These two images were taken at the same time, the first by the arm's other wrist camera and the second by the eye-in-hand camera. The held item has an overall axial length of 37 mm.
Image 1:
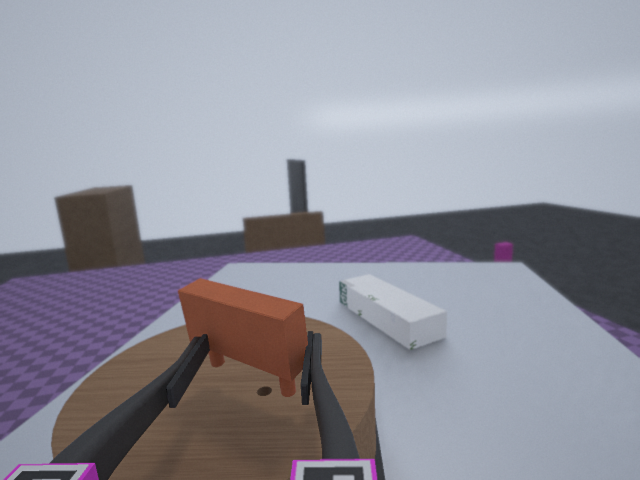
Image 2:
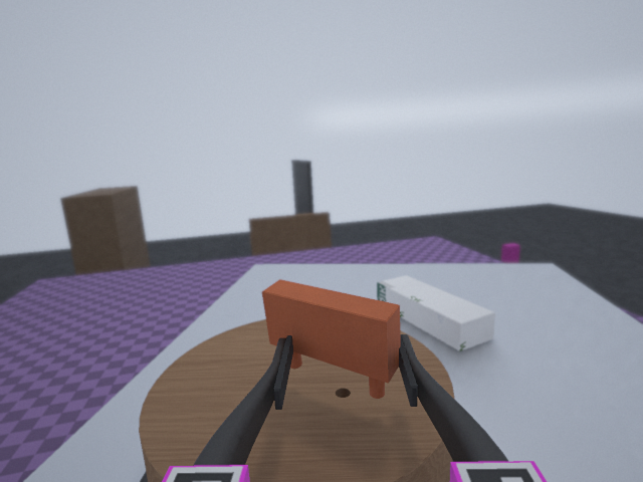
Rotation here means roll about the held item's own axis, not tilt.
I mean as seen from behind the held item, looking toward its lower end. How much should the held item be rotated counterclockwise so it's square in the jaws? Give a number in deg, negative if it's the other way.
30
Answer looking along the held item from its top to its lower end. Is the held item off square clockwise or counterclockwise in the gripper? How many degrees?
clockwise, 30 degrees
